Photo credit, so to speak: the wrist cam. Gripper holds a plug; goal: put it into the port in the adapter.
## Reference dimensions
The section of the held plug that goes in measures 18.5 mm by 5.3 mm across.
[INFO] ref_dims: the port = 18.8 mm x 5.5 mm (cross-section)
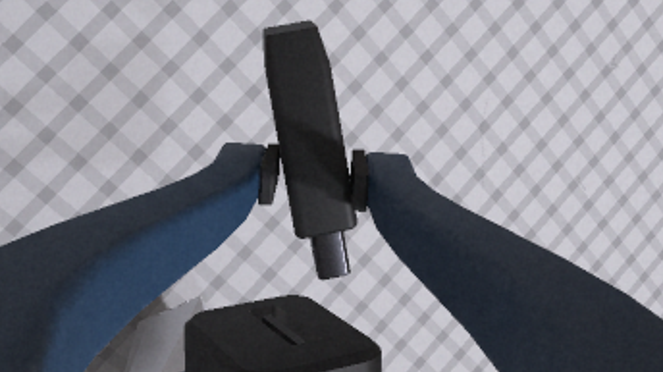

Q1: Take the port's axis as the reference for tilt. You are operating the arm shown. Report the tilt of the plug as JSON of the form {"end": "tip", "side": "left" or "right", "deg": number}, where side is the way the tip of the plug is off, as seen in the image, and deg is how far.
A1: {"end": "tip", "side": "right", "deg": 9}
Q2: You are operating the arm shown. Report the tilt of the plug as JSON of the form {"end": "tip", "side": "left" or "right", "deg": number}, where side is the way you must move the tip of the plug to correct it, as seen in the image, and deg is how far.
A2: {"end": "tip", "side": "left", "deg": 9}
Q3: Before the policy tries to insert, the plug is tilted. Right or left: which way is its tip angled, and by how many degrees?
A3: Right, 9 degrees
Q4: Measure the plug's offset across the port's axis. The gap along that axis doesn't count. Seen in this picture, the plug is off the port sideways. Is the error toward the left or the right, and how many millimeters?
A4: Toward the right, 8 mm
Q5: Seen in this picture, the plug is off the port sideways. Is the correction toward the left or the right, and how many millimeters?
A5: Toward the left, 8 mm
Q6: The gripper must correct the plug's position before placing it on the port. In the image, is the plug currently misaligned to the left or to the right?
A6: To the right
